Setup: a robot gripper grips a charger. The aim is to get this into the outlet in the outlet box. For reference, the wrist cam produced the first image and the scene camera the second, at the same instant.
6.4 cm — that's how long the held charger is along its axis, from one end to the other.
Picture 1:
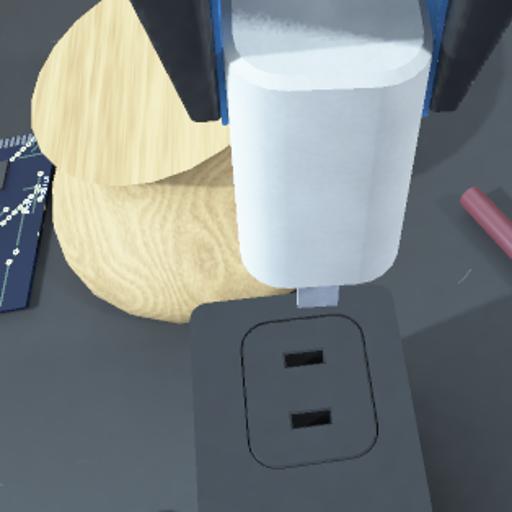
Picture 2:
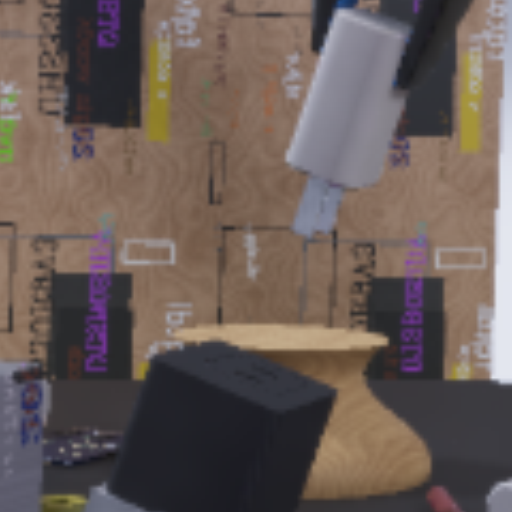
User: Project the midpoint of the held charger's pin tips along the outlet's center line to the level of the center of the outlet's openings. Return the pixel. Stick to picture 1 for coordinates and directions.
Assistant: (314, 385)

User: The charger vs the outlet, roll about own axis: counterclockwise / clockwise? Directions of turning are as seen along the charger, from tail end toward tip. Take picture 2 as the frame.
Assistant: Clockwise

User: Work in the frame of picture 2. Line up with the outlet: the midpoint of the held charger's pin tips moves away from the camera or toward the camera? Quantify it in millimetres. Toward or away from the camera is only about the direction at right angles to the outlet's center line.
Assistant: 0 mm

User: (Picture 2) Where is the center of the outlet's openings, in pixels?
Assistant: (256, 373)

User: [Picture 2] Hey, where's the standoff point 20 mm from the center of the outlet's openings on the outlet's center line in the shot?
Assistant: (279, 308)

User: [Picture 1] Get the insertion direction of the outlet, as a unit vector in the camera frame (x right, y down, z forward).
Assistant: [-0.06, 0.61, 0.79]

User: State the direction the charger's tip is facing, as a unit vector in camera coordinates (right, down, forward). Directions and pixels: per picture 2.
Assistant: [-0.33, 0.93, 0.18]

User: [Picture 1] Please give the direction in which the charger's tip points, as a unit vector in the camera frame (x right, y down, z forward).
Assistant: [-0.08, 0.57, 0.82]

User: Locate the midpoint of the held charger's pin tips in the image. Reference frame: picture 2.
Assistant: (310, 233)

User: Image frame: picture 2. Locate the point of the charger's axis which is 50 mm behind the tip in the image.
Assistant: (366, 68)

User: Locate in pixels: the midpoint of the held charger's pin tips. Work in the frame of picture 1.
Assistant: (314, 267)

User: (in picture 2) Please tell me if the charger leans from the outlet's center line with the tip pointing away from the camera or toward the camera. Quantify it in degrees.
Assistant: Away, 3.4°

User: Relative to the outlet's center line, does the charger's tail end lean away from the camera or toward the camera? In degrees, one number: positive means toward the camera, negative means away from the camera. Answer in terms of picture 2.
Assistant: 3.4

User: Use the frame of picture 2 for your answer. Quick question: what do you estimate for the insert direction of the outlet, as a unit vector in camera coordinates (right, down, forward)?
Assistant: [-0.33, 0.94, 0.12]

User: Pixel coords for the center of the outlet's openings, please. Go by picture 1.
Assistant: (308, 387)

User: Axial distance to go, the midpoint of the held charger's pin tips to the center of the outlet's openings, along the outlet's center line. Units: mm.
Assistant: 44 mm

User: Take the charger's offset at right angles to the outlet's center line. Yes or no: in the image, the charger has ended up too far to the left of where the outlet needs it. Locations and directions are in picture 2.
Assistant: No

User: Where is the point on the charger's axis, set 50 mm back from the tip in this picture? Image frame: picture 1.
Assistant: (321, 70)

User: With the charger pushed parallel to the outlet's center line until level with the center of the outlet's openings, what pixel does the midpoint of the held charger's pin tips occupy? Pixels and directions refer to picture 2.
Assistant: (261, 375)

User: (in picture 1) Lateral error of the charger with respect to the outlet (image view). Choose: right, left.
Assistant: Right
